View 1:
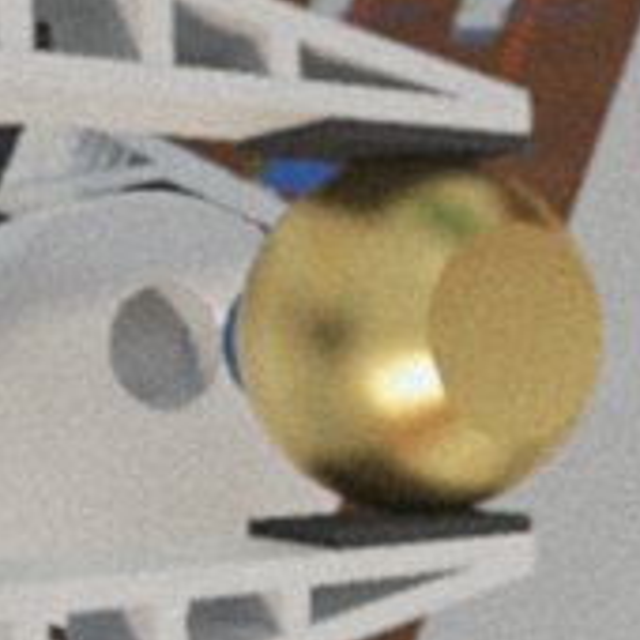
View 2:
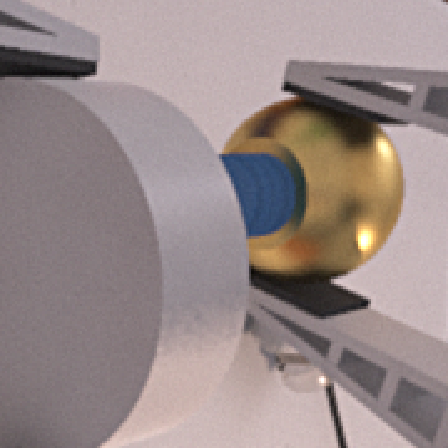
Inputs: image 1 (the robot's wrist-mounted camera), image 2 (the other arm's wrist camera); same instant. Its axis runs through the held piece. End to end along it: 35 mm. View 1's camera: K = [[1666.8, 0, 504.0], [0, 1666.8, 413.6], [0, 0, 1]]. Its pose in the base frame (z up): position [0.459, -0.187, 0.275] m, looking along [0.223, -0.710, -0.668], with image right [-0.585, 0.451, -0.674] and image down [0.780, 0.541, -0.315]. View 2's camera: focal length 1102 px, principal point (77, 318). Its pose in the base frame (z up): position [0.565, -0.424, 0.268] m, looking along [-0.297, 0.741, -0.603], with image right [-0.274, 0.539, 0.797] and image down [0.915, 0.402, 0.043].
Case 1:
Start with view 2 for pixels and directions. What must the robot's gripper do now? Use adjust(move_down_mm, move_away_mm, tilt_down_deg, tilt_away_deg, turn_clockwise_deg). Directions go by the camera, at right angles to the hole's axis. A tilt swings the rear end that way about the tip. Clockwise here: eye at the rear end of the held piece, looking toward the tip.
adjust(0.0, 0.0, 0, 0, 0)
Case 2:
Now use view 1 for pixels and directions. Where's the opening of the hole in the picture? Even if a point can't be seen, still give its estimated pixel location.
(170, 345)
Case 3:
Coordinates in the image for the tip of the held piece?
(279, 341)
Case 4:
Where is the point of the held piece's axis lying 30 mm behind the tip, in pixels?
(476, 333)
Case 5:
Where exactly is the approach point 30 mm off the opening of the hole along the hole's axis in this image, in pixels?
(325, 339)
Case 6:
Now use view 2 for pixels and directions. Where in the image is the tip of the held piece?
(219, 198)
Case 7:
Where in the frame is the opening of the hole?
(114, 207)
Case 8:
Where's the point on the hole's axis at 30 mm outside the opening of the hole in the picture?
(253, 194)
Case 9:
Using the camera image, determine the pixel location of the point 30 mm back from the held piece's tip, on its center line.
(333, 188)
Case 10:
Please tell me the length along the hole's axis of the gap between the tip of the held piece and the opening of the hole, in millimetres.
21.9 mm
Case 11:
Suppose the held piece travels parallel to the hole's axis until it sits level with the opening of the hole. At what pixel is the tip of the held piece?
(114, 207)
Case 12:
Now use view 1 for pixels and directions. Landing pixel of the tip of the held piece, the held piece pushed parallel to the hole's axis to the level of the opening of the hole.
(170, 345)
